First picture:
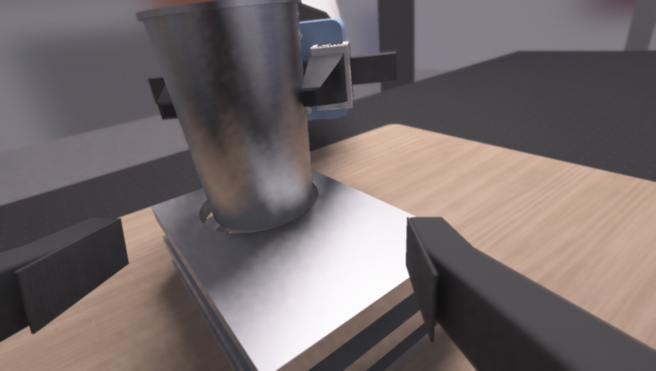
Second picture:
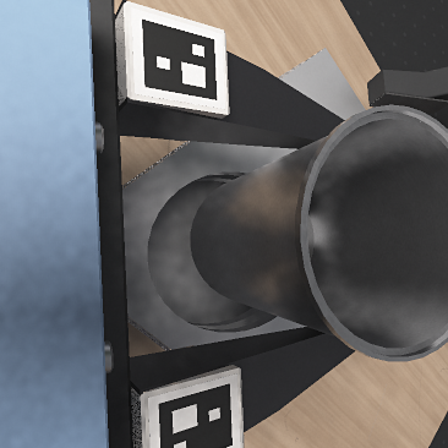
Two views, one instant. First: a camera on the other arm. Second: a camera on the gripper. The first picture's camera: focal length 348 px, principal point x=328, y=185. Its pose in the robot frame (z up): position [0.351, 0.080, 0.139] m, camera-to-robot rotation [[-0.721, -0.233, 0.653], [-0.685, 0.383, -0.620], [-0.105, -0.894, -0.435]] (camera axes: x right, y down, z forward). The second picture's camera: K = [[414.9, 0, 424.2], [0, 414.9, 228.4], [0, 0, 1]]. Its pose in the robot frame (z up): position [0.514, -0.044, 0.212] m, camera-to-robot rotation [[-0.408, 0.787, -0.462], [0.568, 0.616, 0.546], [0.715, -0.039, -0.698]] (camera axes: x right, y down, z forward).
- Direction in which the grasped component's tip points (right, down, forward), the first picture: [0.11, 0.89, 0.44]
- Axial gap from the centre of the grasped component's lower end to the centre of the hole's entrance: 1.6 mm
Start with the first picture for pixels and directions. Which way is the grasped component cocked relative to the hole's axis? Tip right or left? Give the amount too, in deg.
0.0°
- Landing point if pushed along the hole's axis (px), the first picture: x=264, y=205
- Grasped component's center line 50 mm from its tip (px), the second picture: x=339, y=235
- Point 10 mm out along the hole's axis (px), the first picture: x=255, y=180
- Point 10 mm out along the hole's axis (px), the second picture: x=253, y=251
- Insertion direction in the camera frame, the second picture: [-0.71, 0.04, 0.70]
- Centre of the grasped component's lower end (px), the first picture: x=264, y=202
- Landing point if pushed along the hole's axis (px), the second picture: x=257, y=239
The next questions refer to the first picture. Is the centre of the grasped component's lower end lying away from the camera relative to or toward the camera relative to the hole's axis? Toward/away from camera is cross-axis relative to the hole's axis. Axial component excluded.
Toward
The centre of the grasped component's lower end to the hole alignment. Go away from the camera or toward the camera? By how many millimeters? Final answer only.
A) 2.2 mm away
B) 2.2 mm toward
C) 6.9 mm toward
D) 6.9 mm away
D
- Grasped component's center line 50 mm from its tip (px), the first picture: x=240, y=90
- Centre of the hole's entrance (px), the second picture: x=240, y=251
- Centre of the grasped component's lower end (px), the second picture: x=259, y=239
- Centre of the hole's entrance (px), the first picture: x=259, y=199
